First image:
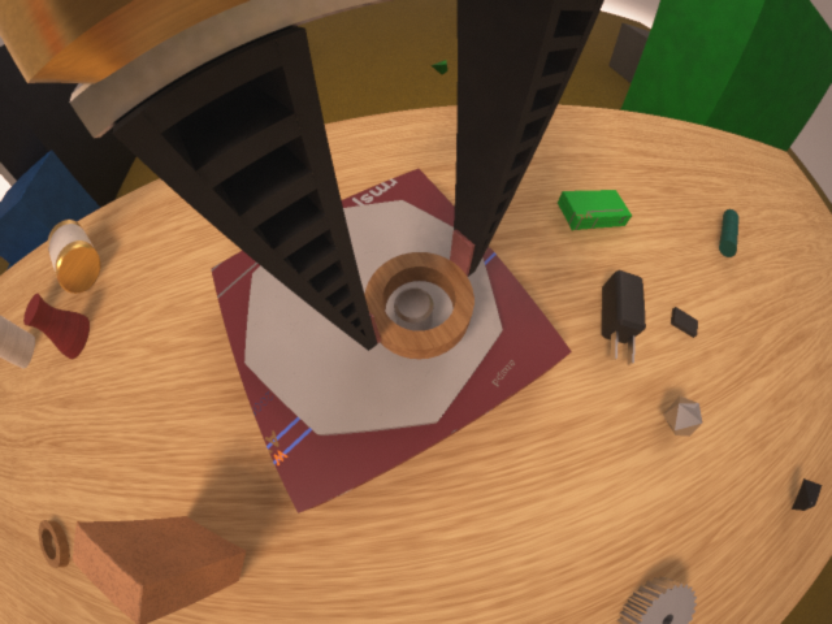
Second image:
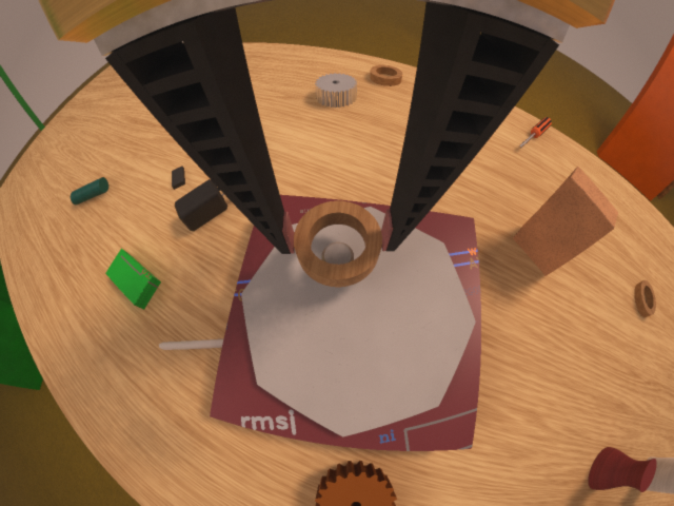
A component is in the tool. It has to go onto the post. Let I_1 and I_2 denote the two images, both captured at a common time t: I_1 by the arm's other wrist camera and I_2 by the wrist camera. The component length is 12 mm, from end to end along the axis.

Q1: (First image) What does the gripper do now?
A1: It's lined up and straight, so slide it straight on.
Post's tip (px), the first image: (413, 303)
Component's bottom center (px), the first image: (419, 310)
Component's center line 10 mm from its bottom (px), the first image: (419, 299)
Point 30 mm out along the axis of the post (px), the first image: (411, 263)
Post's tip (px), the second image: (337, 255)
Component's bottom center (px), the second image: (338, 247)
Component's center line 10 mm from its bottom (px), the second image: (337, 238)
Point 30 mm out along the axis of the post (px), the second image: (336, 225)
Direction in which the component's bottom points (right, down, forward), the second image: [0.02, 0.41, 0.91]
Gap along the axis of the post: 0 mm
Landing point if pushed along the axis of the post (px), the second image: (338, 247)
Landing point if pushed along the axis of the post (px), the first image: (419, 310)
